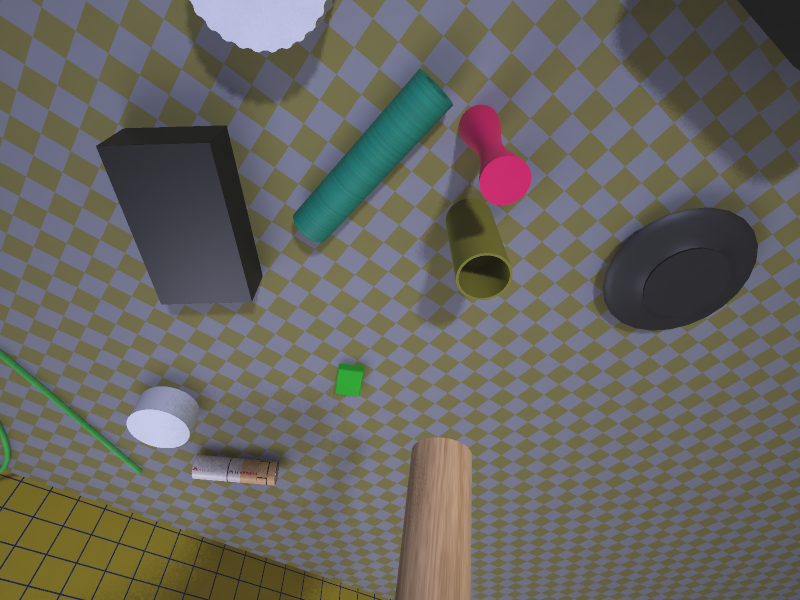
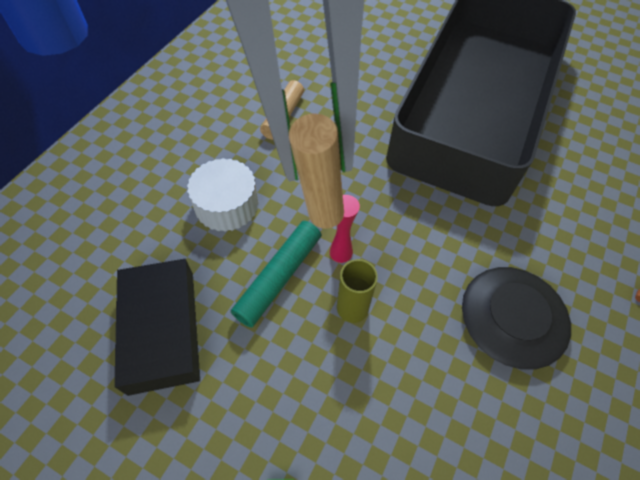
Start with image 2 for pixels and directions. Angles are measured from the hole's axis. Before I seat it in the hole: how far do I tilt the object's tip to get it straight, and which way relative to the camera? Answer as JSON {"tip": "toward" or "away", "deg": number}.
{"tip": "toward", "deg": 8}

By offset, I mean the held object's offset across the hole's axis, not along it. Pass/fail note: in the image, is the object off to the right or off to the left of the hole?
Off to the left

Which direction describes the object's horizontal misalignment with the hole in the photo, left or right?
Left

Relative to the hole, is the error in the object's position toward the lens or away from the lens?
Toward the lens

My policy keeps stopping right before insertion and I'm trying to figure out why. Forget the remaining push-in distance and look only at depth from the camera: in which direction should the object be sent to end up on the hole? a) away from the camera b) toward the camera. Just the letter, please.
a

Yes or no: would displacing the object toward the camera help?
No

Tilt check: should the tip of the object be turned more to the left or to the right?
left

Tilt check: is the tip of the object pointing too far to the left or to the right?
right
